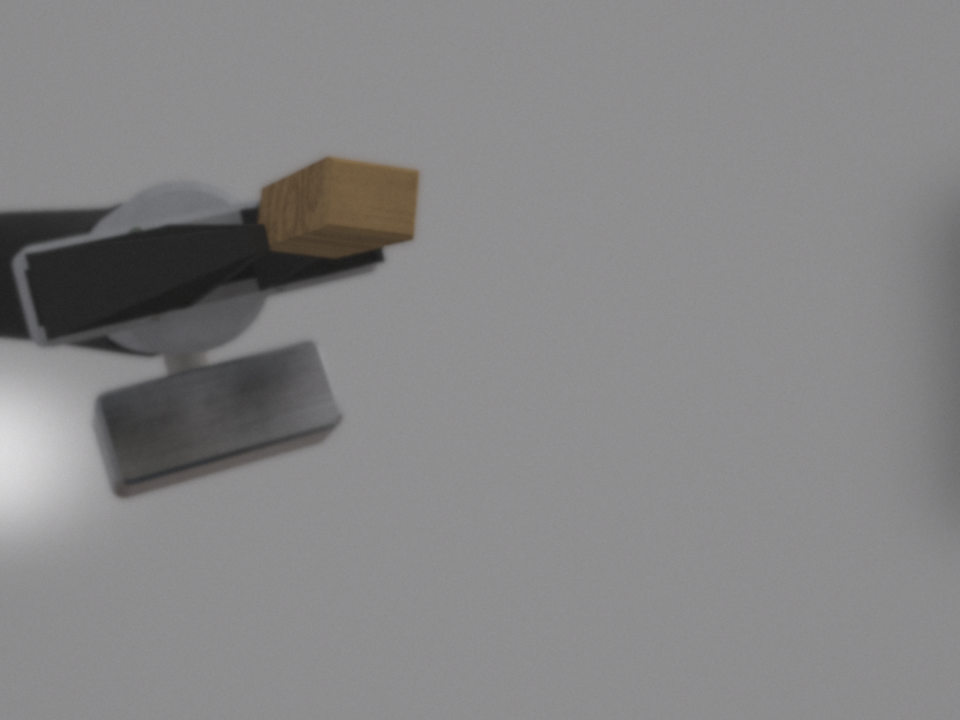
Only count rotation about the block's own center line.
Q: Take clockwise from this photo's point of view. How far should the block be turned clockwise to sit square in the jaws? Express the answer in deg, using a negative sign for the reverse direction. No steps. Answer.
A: -19

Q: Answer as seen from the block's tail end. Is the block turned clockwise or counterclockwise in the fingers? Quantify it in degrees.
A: counterclockwise, 19 deg

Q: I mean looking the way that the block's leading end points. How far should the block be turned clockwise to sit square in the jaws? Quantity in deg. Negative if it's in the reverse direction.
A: 19

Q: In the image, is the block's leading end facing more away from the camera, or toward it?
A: toward
